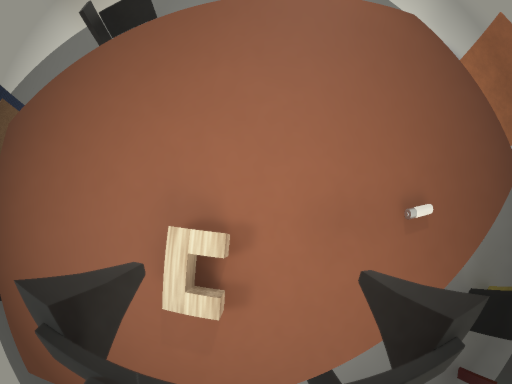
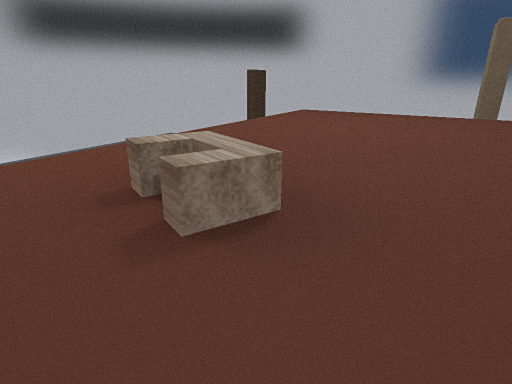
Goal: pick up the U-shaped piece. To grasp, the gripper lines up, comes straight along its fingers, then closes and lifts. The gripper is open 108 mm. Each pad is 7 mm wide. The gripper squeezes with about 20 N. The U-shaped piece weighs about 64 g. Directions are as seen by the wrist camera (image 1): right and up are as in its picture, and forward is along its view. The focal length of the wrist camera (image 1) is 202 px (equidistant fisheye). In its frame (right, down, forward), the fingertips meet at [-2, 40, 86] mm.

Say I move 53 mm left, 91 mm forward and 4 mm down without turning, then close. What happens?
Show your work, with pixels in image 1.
Open fingertips: [145, 235] and [254, 243]
Their height above the table: 29 mm
Way in: clear.
The fingers overlap it by 5 mm from their tips.
Width at the pads: 56 mm
Once gripped, the pads press on it head-on.
Weight: about 64 g
Center of mass: [192, 271]
The pads can hold that.
Answer: It's held firmly, and lifts cleanly.

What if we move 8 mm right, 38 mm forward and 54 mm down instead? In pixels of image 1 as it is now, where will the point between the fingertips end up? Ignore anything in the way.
[264, 323]

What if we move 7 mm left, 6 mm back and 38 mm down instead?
[238, 348]

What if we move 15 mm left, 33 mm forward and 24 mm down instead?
[229, 291]

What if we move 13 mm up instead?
[251, 253]
